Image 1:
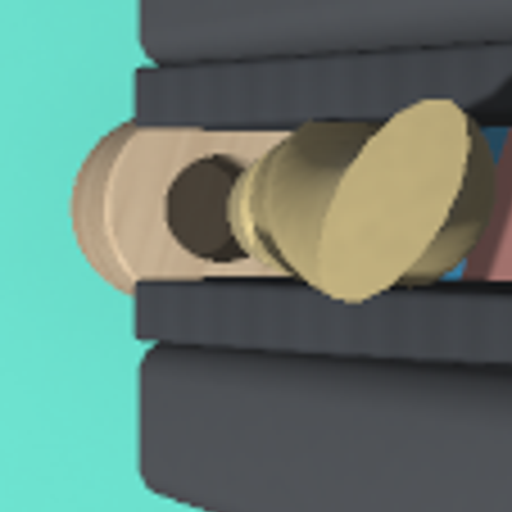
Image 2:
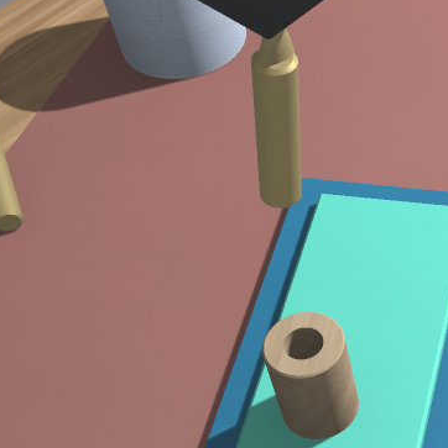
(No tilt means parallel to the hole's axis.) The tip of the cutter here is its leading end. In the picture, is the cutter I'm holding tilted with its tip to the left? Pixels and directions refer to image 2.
Yes

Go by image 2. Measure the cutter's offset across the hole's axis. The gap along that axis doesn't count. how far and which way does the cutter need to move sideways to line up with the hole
2.8 mm left
